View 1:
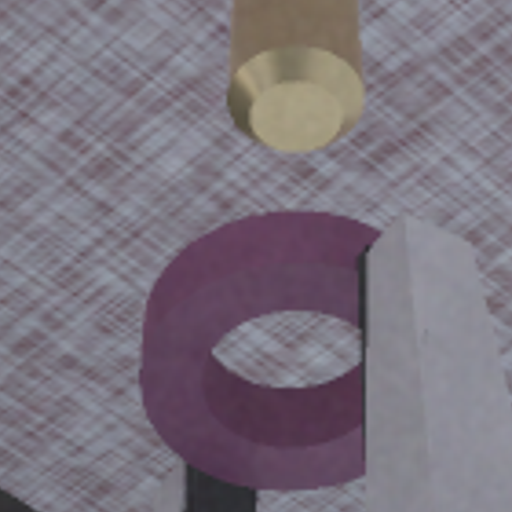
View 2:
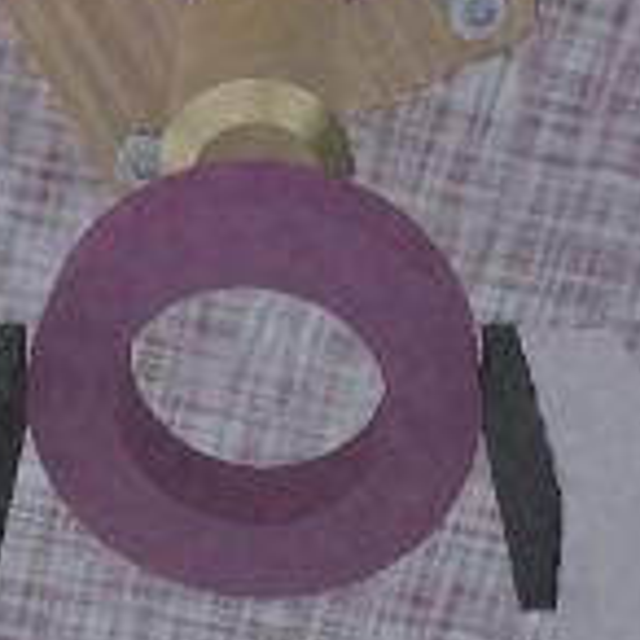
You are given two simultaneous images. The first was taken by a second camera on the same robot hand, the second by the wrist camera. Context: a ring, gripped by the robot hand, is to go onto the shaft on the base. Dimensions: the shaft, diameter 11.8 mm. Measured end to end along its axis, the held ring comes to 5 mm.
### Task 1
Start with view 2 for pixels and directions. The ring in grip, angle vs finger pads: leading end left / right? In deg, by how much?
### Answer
5 degrees right
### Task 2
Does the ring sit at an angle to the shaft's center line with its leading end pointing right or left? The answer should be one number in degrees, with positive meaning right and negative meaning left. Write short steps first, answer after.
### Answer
Leading end at (259, 355)
10 mm back along its center line: (241, 471)
If it were straight, that would be at (254, 472)
The difference has a component of 12.5 px left
At about 22.51 px/mm, that's 12.5 / 22.51 = 0.6 mm
Its rear end leans asin(0.6 / 10) = 3° that way, so its leading end points right
Answer: 3
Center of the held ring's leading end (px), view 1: (291, 322)
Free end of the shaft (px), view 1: (296, 117)
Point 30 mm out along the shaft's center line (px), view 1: (298, 449)
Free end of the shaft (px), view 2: (256, 182)
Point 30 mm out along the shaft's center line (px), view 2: (238, 473)
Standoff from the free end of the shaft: 19.8 mm
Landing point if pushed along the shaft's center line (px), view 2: (267, 183)
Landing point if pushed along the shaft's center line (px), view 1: (291, 122)
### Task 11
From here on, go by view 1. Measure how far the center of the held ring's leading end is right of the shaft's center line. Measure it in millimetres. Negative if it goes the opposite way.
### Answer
-0.4
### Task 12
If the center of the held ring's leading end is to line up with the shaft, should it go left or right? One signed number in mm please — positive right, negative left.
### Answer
0.4
